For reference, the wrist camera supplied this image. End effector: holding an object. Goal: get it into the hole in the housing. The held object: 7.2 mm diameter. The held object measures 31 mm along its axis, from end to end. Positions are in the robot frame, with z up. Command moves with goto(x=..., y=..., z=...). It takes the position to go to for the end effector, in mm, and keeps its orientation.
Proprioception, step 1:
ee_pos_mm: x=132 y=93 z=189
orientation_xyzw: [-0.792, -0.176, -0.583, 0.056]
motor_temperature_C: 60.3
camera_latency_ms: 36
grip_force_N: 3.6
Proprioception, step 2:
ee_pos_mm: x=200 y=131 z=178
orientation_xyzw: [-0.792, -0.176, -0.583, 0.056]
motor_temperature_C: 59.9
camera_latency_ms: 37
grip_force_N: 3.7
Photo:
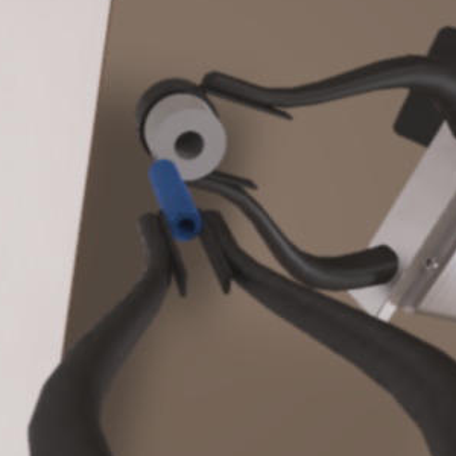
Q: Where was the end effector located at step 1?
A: x=132 y=93 z=189
